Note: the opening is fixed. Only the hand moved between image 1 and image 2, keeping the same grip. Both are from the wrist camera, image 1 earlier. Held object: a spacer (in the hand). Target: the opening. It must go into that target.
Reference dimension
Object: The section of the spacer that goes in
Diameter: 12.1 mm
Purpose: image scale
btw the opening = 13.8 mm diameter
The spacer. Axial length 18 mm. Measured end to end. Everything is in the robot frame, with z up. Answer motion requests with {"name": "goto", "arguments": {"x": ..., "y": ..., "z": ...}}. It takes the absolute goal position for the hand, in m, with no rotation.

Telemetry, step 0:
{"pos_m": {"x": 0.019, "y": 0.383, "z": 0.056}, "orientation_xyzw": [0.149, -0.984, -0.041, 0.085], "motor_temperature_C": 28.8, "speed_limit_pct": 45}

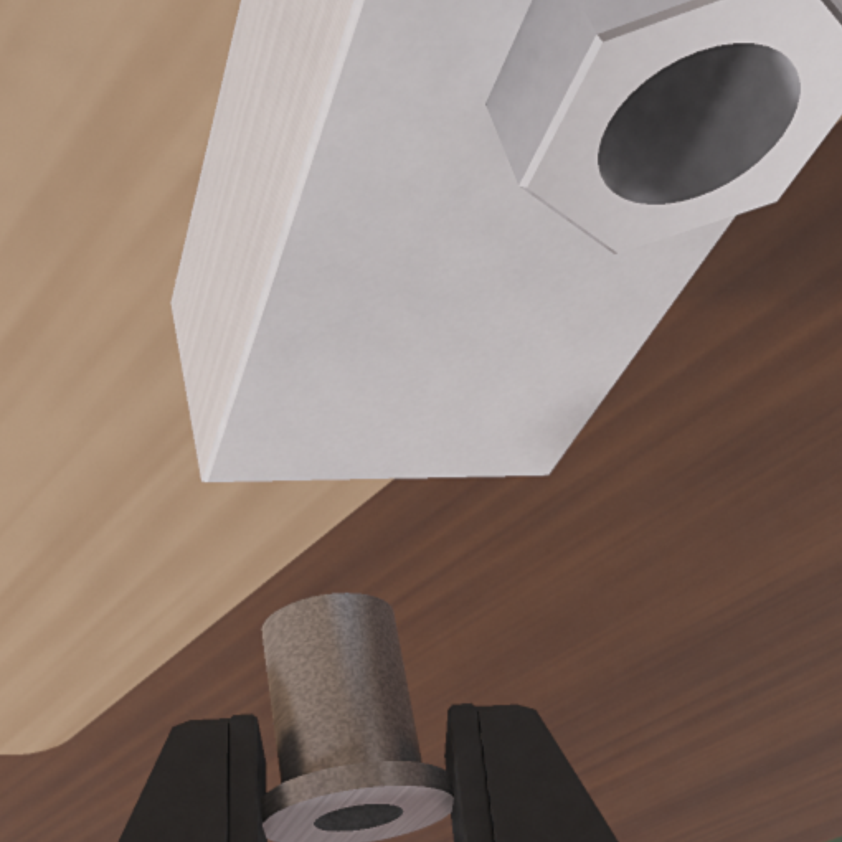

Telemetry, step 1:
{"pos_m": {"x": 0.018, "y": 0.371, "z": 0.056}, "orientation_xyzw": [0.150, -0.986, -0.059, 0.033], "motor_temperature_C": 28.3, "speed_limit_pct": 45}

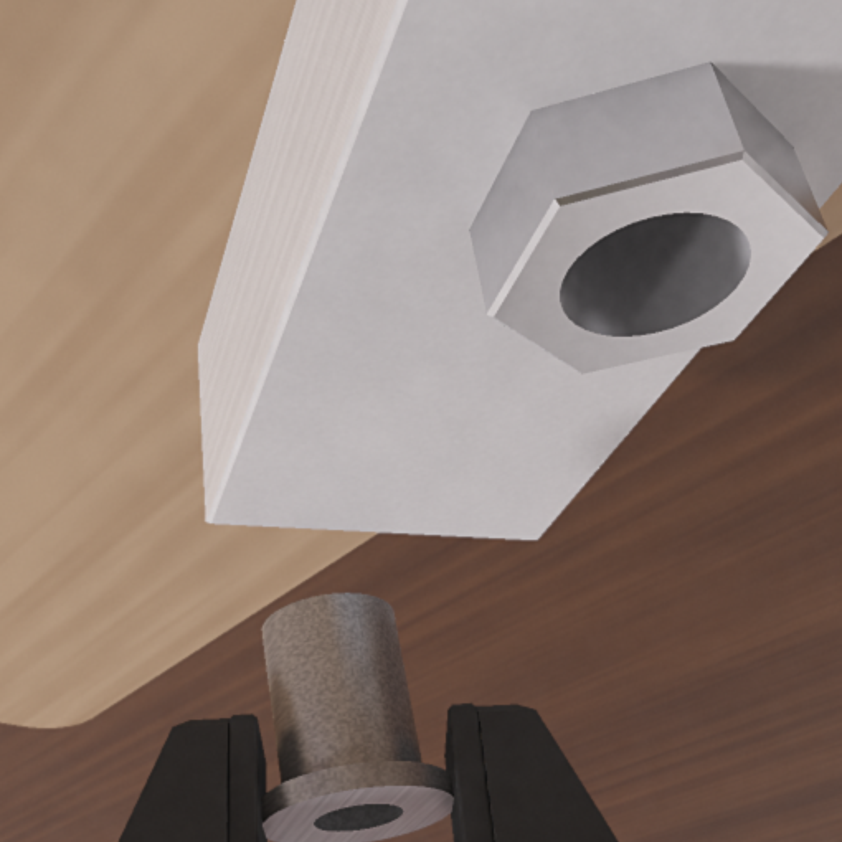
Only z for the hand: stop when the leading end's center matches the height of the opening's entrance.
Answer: {"name": "goto", "arguments": {"x": 0.018, "y": 0.371, "z": 0.045}}
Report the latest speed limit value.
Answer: 45%
